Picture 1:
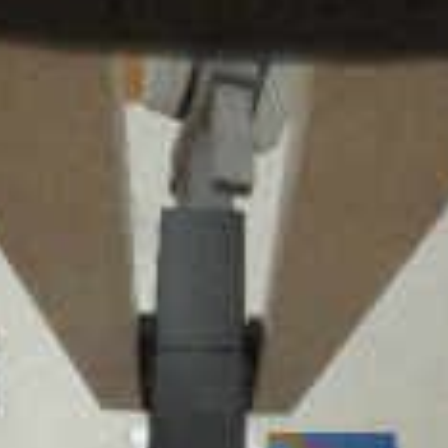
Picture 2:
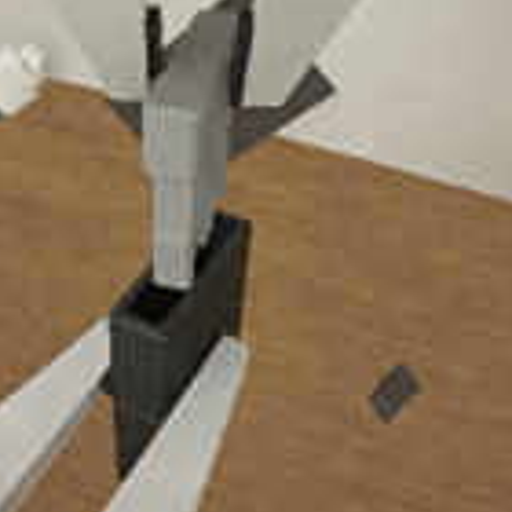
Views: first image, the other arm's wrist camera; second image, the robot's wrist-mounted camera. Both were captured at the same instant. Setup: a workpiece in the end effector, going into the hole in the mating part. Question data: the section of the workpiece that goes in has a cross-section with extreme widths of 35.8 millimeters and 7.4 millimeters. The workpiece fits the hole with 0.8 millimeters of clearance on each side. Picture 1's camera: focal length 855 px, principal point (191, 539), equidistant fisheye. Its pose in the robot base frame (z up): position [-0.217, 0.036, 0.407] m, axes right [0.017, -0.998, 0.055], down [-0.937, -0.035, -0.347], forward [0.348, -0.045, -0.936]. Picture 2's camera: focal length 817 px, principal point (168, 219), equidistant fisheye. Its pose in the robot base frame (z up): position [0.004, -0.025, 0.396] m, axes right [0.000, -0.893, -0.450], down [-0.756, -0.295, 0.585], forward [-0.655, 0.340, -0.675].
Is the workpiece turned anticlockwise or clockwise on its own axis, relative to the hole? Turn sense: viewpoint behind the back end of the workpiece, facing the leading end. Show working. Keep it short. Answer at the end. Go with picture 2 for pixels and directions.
Across its leading end, its midline runs from (173, 230) to (208, 236)
Matched to the hole, that would run from (175, 227) to (206, 239)
So it's rolled about 14° anticlockwise
So: anticlockwise

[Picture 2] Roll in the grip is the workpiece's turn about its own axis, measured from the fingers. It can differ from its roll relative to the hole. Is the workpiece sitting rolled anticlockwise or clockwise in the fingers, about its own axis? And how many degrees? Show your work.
Across its leading end, its midline runs from (173, 230) to (208, 236)
Square in the fingers, that would run from (173, 232) to (208, 234)
So it's rolled about 13° clockwise
So: 13° clockwise
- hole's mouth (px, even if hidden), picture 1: (199, 284)
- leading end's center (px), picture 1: (210, 238)
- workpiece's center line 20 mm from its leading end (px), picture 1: (211, 167)
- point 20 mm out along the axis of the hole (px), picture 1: (201, 207)
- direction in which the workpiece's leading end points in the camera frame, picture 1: [-0.03, 0.93, -0.37]
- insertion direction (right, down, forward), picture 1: [-0.03, 0.93, -0.37]
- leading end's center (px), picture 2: (191, 233)
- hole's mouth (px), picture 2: (184, 264)
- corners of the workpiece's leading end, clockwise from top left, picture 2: (192, 184), (224, 190), (189, 289), (152, 282)
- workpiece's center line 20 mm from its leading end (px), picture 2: (194, 154)
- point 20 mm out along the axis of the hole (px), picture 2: (188, 192)
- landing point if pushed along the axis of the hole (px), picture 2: (189, 270)
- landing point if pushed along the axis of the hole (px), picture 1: (209, 281)
